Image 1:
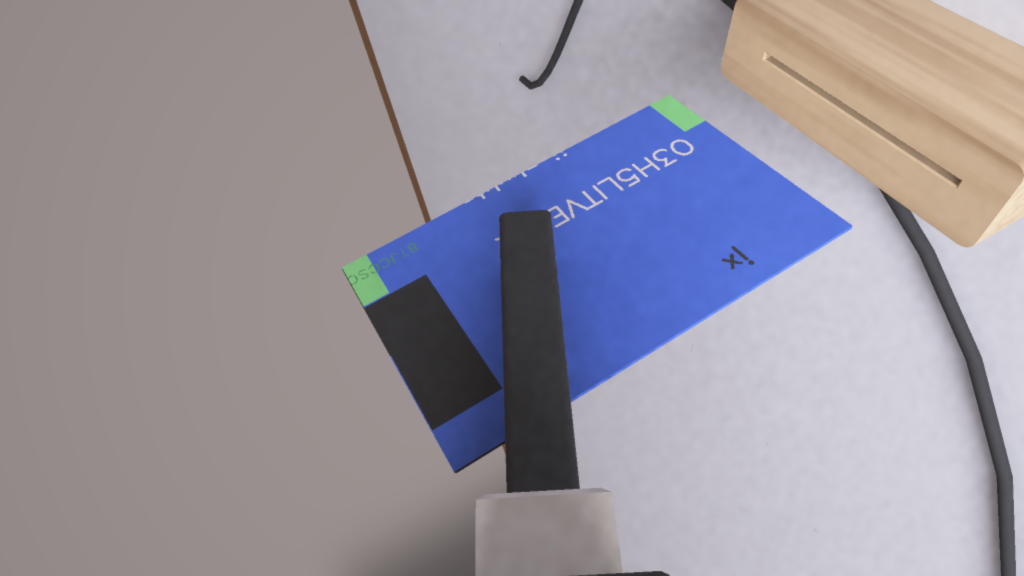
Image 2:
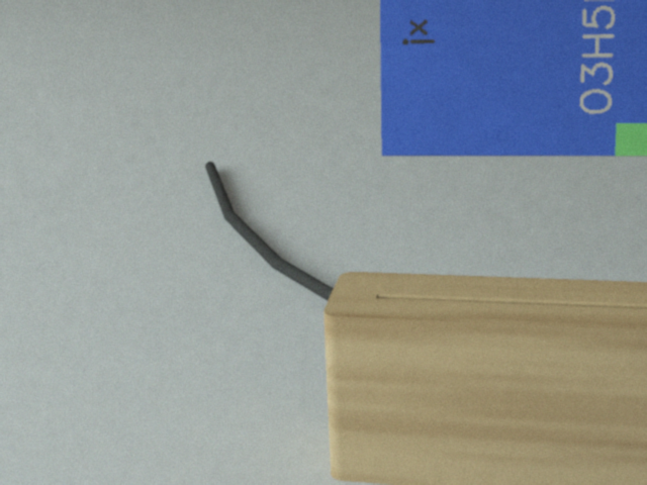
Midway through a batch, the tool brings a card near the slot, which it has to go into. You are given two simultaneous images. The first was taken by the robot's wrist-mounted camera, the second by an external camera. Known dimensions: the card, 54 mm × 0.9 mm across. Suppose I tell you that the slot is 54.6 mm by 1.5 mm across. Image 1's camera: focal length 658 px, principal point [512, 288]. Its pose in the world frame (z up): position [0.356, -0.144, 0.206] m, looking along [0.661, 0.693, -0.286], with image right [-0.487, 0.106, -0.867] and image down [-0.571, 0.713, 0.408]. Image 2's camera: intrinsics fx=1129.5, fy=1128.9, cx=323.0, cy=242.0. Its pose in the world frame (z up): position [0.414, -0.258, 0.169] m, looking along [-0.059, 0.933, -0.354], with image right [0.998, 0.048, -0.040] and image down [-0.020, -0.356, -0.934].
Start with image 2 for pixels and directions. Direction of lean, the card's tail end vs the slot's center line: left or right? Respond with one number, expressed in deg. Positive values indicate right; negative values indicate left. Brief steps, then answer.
Tip at [532, 156]
20 mm back along its center line: [535, 42]
If it were straight, that would be at [535, 44]
The difference has a component of 0.5 px left
At about 5.87 px/mm, that's 0.5 / 5.87 = 0.1 mm
Its tail end leans asin(0.1 / 20) = 0° that way
So: 0
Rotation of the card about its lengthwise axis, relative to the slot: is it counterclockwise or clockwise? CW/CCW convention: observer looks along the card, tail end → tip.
Counterclockwise
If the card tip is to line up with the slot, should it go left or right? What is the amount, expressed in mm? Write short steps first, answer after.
Tip at [532, 156], slot at [522, 301]
Gap along the axis ≈ 28.7 mm
Pushed straight in, it lands at [528, 302]
Its miss has a component of 6.2 px right
Scale that way ≈ 5.41 px/mm
Offset = 6.2 / 5.41 = 1.1 mm
So: Left, 1.1 mm
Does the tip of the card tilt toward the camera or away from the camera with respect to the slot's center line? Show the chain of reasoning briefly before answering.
If it were straight, the card would be seen about 73° from end-on
It's seen about 80° from end-on
Its tail end leans 80 - 73 = 7° away from the camera, so its tip points toward the camera
So: Toward
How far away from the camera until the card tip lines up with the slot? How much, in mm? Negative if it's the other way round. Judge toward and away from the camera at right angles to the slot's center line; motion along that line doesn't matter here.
+0.4
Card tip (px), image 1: [750, 153]
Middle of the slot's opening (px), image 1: [851, 113]
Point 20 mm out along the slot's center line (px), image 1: [784, 144]
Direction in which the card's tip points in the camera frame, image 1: [0.85, -0.48, 0.19]
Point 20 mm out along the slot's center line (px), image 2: [525, 201]
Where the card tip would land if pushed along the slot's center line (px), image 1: [847, 109]
